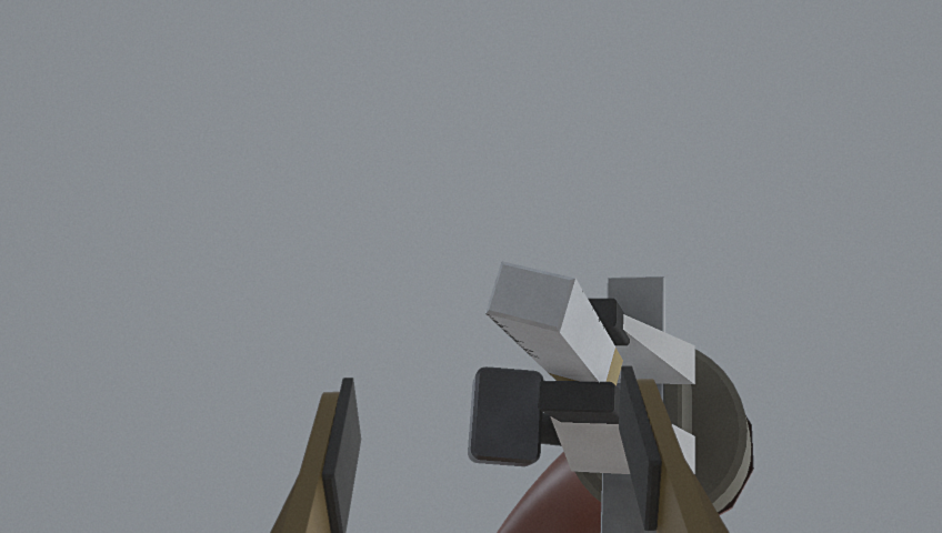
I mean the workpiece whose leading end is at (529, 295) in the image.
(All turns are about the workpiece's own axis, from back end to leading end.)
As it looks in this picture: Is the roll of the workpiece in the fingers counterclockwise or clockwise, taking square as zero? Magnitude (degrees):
clockwise, 14°
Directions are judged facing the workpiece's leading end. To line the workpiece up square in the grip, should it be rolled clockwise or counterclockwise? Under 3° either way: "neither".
counterclockwise
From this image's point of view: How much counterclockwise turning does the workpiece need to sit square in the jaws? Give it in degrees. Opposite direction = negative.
14
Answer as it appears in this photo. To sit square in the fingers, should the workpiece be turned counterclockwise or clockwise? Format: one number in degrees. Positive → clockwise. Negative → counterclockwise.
-14
